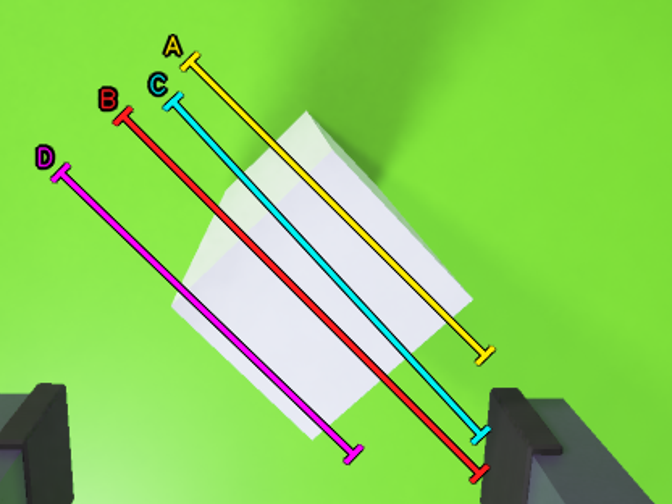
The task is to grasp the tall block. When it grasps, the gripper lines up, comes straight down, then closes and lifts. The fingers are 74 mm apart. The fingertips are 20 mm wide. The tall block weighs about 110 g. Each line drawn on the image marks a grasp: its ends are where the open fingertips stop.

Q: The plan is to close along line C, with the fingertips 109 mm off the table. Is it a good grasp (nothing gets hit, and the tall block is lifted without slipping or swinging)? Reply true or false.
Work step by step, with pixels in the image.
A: Open fingertips: (172, 101) and (480, 435)
Way in: clear.
The fingers overlap it by 9 mm from their tips.
Width at the pads: 30 mm
Once gripped, the pads press on it head-on.
Weight: about 110 g
Center of mass: (308, 226), 3 mm horizontally from the middle of where it's gripped
The pads can hold that.
Answer: true
